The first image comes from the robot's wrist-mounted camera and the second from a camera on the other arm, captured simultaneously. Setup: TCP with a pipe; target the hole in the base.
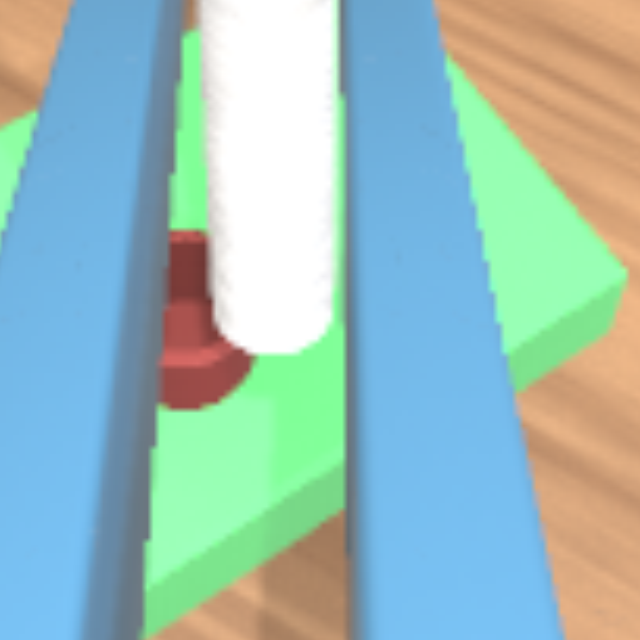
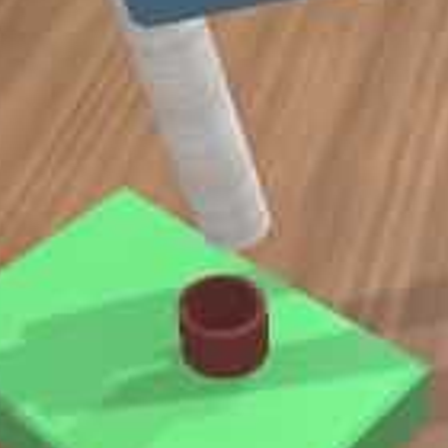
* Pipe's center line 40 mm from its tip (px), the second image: (178,63)
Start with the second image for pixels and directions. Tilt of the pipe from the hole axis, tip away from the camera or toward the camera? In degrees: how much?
Away, 4°
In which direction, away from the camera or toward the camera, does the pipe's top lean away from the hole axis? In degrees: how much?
Toward, 4°
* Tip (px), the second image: (235,225)
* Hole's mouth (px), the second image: (222,304)
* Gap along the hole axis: 9.7 mm
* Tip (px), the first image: (273,303)
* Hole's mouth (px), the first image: (184,295)
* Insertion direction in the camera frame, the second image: [0.02, 0.85, 0.53]
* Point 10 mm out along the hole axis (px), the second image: (219,265)
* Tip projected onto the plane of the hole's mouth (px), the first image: (271,343)
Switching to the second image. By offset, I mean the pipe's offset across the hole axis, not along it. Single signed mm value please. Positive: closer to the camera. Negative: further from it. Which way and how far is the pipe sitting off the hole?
-10.8
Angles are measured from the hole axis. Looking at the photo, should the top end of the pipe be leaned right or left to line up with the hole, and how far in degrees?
Right, 12°
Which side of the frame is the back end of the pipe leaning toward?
Left
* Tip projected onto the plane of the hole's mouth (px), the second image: (238,262)
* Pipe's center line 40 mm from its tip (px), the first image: (268,32)
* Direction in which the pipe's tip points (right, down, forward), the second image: [0.22, 0.78, 0.59]
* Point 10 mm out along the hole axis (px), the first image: (182,253)
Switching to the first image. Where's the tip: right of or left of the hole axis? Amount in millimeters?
Right, 9.7 mm
